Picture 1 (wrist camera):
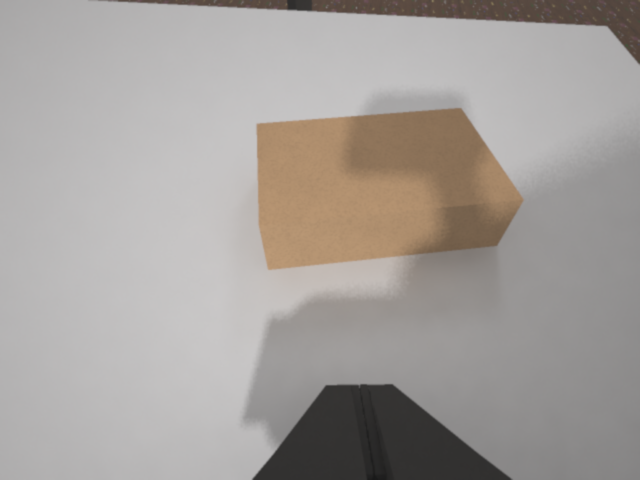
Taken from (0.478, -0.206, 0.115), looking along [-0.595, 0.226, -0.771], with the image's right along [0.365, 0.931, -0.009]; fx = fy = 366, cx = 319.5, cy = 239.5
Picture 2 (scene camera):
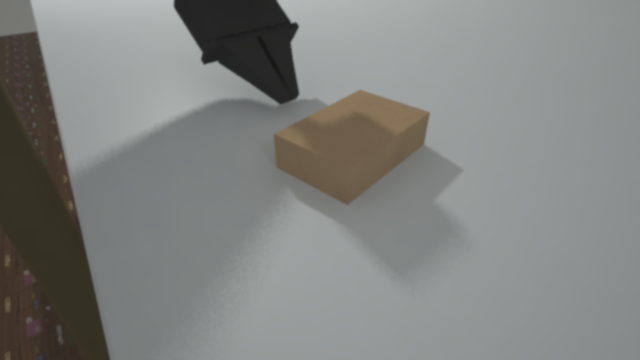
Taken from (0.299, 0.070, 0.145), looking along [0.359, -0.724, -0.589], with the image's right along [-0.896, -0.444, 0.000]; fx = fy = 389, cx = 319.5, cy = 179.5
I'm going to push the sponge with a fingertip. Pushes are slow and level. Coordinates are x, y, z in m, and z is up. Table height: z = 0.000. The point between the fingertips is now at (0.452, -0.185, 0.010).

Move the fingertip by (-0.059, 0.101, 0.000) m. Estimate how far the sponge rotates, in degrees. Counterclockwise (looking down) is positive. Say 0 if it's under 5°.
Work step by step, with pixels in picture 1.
The push goes from (358, 392) to (512, 172).
In picture 1, it goes mostly up.
The center of mass is at (372, 182). Projected to the push's height, it's at (371, 187).
The push's line passes right of the center of mass.
Pushing up, right of the center of mass, turns it counterclockwise.
Answer: 25
